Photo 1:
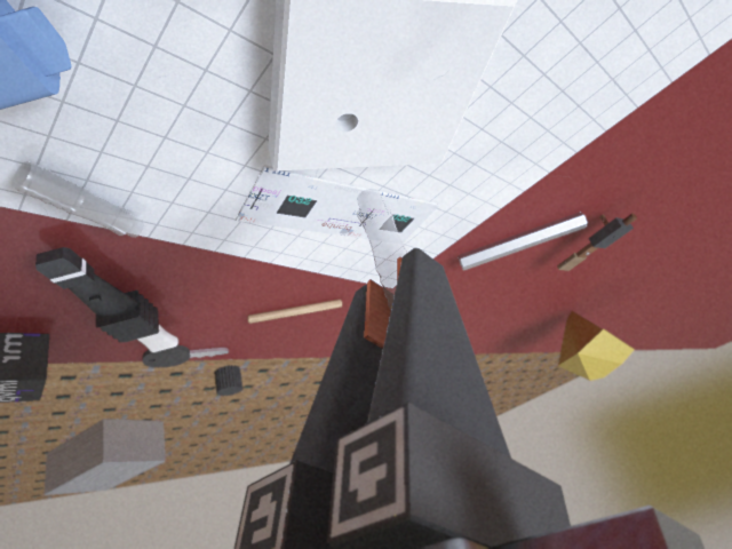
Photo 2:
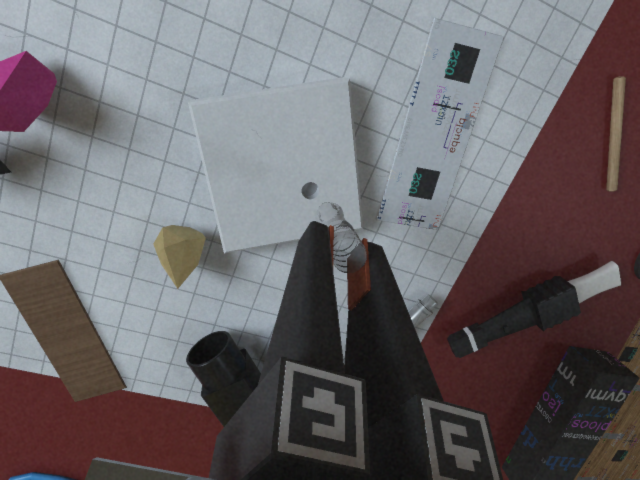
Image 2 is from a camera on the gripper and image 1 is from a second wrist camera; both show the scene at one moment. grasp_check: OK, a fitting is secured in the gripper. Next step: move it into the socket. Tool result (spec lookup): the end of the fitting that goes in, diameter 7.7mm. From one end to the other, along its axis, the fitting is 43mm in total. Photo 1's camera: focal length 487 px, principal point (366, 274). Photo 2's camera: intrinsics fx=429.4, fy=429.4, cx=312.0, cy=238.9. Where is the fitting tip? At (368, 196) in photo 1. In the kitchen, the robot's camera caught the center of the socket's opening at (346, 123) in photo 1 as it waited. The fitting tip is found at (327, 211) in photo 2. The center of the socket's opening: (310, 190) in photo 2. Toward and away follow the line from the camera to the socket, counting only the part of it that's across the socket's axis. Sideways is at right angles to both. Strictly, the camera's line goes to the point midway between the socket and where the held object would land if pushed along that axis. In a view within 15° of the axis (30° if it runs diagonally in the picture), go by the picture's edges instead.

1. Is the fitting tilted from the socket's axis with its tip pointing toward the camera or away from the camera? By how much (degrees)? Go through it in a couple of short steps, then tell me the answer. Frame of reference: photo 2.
If it were straight, the fitting would be seen about 22° from end-on
It's seen about 20° from end-on
Its rear end leans 22 - 20 = 2° toward the camera, so its tip points away from the camera
Final answer: away, 2°
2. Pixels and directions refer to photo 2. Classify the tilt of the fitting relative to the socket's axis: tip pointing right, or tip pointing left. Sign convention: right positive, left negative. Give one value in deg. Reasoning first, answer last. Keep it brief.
Tip at (327, 211)
30 mm back along its center line: (341, 240)
If it were straight, that would be at (342, 242)
The difference has a component of 0.5 px left
At about 3.16 px/mm, that's 0.5 / 3.16 = 0.2 mm
Its rear end leans asin(0.2 / 30) = 0° that way
Final answer: 0
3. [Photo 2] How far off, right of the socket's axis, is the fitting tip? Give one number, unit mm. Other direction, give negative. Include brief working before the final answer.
Tip at (327, 211), socket at (310, 190)
Gap along the axis ≈ 29.8 mm
Pushed straight in, it lands at (316, 189)
Its miss has a component of 5.9 px right
Scale that way ≈ 2.26 px/mm
Offset = 5.9 / 2.26 = 2.6 mm
Final answer: 2.6
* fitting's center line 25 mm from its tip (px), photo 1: (393, 262)
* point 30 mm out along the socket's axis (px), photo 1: (369, 191)
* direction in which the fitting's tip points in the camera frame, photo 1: [-0.28, -0.83, 0.48]
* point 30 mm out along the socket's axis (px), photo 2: (320, 213)
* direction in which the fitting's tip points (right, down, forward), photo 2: [-0.12, -0.37, 0.92]
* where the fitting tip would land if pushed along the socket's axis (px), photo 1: (346, 129)
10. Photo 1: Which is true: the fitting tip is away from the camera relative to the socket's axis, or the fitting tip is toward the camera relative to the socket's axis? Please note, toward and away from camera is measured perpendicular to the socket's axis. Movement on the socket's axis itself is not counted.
away
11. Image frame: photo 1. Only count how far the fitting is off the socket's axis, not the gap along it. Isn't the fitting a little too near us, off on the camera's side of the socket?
No
